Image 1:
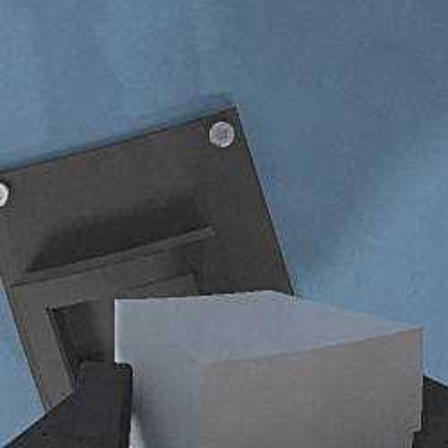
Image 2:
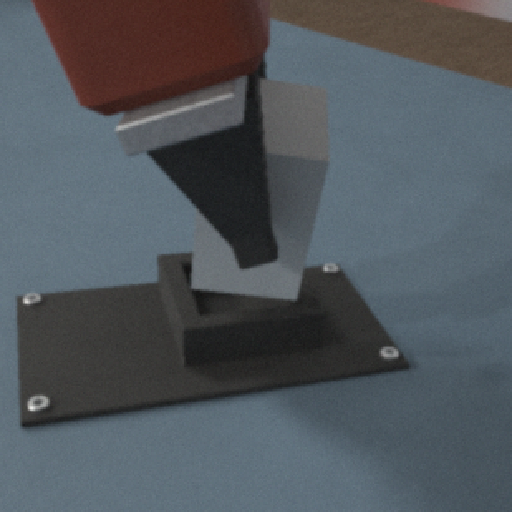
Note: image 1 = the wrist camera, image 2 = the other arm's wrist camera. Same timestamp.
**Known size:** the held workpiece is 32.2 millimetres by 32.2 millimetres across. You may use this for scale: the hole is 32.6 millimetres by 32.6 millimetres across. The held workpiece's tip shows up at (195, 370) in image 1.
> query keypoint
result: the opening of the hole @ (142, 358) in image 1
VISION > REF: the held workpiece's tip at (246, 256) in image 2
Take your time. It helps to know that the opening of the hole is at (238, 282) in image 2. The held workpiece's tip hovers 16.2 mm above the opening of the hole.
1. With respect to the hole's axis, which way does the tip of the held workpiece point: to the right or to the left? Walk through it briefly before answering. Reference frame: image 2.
Tip at (246, 256)
50 mm back along its center line: (266, 120)
If it were straight, that would be at (253, 96)
The difference has a component of 13.4 px to the right
At about 3.74 px/mm, that's 13.4 / 3.74 = 3.6 mm
Its back end leans asin(3.6 / 50) = 4° that way, so its tip points to the left
=> left

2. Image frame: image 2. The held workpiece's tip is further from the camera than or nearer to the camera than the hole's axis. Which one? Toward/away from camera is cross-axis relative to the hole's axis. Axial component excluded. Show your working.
Image 2: tip at (246, 256), hole at (238, 282)
Image 1: tip at (195, 370), hole at (142, 358)
Let g be the gap along the axis, d the offset away from image 2's camera, and s the offset to the right in image 2
s ≈ 2.5 mm
In image 2 it looks 8.1 mm out along the axis: 0.85 g + 0.52 d = 8.1
In image 1 it looks 10.6 mm across the axis (right is positive): -1.0 d - 0.09 s = 10.6
Solving: g = 16.2 mm, d = -10.8 mm
=> nearer

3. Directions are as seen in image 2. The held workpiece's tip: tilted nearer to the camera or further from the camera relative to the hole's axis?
further

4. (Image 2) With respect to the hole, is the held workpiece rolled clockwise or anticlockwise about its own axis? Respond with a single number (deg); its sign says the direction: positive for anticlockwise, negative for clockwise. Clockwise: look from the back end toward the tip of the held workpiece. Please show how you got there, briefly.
Across its tip, its midline runs from (195, 250) to (296, 262)
Matched to the hole, that would run from (196, 261) to (294, 252)
So it's rolled about 17° clockwise
=> -17

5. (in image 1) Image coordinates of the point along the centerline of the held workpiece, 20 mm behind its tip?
(231, 397)

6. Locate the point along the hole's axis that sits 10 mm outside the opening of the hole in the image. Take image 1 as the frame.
(140, 372)

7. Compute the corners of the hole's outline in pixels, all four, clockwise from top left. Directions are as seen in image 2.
(181, 262), (270, 254), (298, 302), (201, 313)

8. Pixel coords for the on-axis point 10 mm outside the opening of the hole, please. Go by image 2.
(238, 256)

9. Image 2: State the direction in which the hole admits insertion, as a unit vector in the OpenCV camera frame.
[-0.08, 0.79, 0.60]

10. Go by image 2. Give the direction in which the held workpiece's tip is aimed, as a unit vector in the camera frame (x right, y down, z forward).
[-0.16, 0.60, 0.78]

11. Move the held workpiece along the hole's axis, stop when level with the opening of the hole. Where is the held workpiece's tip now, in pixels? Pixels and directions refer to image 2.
(244, 299)

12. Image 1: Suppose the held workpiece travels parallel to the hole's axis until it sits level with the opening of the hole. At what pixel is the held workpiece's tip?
(191, 347)
